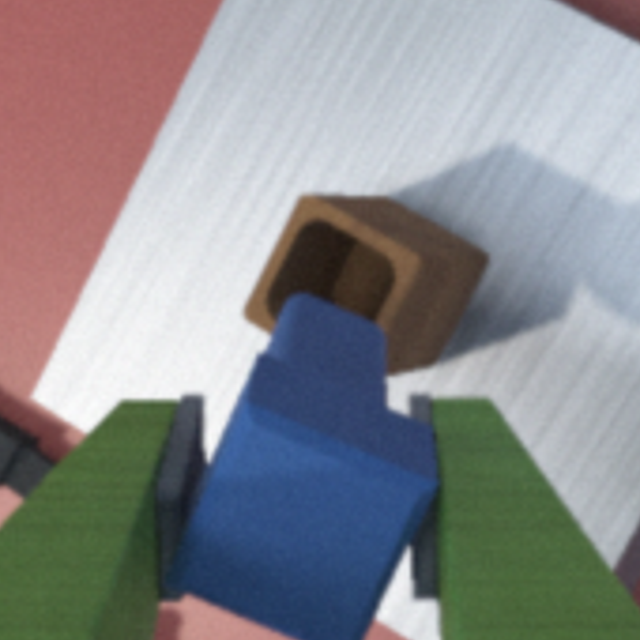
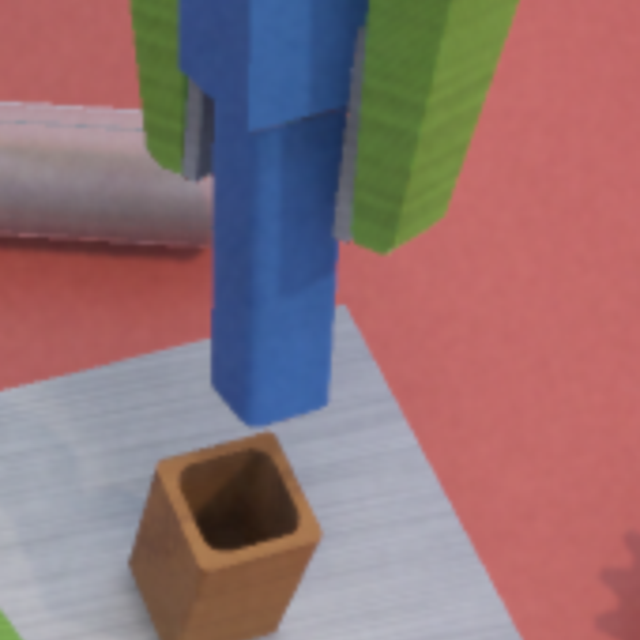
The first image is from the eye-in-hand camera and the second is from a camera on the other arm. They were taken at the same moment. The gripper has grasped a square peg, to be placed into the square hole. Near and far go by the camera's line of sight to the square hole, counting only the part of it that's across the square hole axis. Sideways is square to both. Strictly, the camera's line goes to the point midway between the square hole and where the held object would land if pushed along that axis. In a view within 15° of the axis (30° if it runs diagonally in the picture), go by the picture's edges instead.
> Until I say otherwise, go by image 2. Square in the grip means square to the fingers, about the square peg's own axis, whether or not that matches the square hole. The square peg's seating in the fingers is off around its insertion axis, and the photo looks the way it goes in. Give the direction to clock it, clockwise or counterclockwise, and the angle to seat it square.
counterclockwise, 24°
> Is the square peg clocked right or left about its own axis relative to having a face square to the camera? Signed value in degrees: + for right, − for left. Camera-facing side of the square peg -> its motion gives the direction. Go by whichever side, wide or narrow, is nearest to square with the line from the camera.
+29
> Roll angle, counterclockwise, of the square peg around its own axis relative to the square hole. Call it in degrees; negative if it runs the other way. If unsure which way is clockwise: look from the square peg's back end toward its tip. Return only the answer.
+2
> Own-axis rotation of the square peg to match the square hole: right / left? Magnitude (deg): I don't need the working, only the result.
2 degrees left
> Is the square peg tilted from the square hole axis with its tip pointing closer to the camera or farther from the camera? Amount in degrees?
17 degrees closer
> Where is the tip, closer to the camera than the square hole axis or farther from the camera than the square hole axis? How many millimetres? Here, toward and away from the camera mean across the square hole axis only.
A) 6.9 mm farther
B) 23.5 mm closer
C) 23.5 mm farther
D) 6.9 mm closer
A
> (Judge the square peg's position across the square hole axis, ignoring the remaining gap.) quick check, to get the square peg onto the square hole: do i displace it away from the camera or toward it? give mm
toward the camera, 6.9 mm
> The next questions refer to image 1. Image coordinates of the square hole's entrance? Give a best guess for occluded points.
(330, 288)
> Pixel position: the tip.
(320, 356)
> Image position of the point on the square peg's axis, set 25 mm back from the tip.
(312, 428)
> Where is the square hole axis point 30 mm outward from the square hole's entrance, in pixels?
(205, 298)
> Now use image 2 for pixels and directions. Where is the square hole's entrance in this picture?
(238, 499)
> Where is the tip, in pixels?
(269, 394)
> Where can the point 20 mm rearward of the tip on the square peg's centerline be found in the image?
(274, 237)
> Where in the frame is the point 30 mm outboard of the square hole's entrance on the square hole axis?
(295, 350)
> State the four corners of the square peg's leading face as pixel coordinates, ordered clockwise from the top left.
(210, 383), (287, 360), (329, 406), (250, 430)
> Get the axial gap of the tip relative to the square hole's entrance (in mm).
11.3
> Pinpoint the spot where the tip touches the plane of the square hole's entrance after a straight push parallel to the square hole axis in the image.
(249, 448)
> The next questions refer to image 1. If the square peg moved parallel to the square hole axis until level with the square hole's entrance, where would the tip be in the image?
(362, 349)
